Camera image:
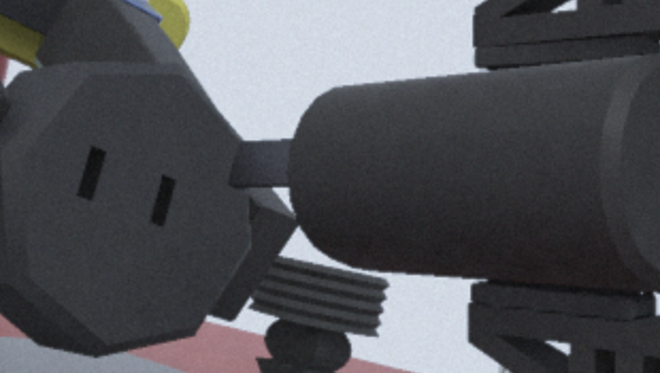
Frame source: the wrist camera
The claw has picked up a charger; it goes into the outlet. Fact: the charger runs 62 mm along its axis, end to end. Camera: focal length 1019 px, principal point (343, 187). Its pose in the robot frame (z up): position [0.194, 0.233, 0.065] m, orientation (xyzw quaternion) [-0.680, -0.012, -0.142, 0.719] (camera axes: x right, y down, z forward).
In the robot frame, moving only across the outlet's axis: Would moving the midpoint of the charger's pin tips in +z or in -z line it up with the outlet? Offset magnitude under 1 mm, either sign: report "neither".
-z
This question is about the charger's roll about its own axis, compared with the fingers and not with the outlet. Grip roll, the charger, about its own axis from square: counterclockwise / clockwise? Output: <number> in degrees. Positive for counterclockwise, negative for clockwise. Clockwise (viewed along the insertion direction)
-19
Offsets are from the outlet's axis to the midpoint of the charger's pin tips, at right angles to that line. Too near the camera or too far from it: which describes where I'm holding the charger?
Too far from it.
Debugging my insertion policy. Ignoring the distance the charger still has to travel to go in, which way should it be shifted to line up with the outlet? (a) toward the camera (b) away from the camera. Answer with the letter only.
a
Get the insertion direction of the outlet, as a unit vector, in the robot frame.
[-0.56, 0.82, -0.10]
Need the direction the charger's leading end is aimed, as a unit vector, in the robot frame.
[-0.56, 0.82, -0.10]
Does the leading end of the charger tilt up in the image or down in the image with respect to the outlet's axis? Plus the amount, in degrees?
0°
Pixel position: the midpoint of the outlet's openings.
(128, 187)
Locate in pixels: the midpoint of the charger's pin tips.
(268, 180)
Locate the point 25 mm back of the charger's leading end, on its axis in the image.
(400, 178)
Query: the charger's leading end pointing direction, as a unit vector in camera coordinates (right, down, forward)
[-0.71, 0.00, 0.70]
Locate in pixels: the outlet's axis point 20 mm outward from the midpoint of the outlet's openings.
(214, 187)
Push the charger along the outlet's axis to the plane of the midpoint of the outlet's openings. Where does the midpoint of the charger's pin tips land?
(197, 180)
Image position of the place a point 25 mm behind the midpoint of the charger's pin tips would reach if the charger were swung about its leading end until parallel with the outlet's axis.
(400, 178)
